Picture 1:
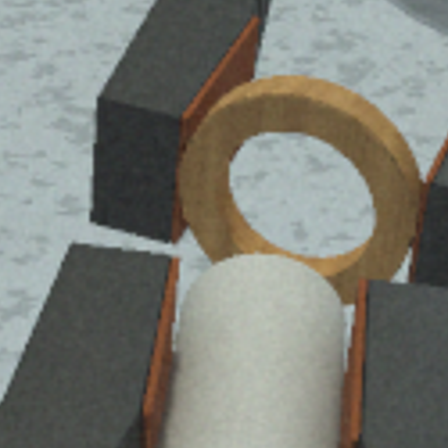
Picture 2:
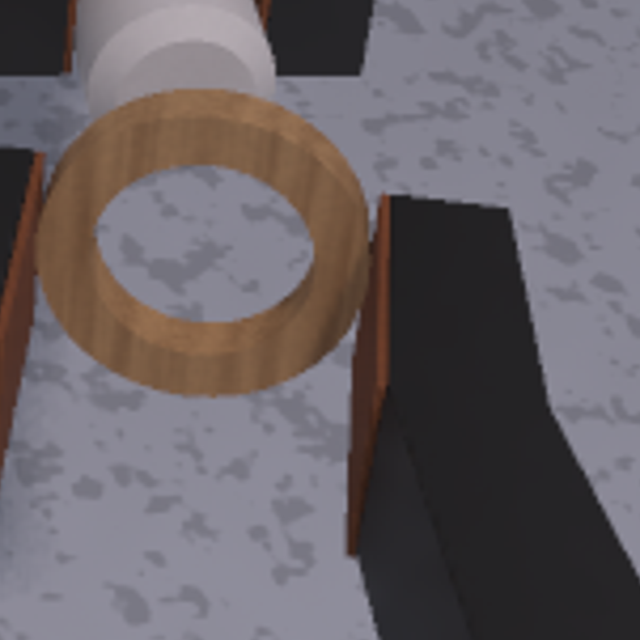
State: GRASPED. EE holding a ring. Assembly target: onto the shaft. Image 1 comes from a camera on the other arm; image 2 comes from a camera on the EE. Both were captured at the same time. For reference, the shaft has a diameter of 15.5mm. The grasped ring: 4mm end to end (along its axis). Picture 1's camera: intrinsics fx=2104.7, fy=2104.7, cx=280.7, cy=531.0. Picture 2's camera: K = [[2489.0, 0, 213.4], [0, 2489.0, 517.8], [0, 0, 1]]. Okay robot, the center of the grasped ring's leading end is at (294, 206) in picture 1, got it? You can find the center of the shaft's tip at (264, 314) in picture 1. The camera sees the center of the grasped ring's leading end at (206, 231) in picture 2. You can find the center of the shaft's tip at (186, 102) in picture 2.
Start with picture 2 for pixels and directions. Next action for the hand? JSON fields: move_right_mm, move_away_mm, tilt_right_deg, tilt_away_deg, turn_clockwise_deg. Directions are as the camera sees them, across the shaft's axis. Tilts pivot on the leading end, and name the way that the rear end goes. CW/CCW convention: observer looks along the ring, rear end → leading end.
{"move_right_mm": 1.3, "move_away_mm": 1.4, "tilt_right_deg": 12, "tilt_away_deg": 7, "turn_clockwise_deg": 0}
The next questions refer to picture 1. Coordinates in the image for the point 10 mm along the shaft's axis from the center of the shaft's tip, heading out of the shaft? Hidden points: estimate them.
(270, 257)
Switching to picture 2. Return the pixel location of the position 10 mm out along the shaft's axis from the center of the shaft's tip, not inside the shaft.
(207, 174)
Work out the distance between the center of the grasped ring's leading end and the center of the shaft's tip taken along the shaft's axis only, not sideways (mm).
18.6 mm
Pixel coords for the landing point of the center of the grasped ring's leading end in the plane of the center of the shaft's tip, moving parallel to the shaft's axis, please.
(166, 92)
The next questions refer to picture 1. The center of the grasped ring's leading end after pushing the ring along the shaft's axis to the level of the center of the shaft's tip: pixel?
(283, 308)
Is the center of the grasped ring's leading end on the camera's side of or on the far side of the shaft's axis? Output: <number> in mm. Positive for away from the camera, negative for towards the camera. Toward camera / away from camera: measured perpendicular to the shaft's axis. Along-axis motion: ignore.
-0.9
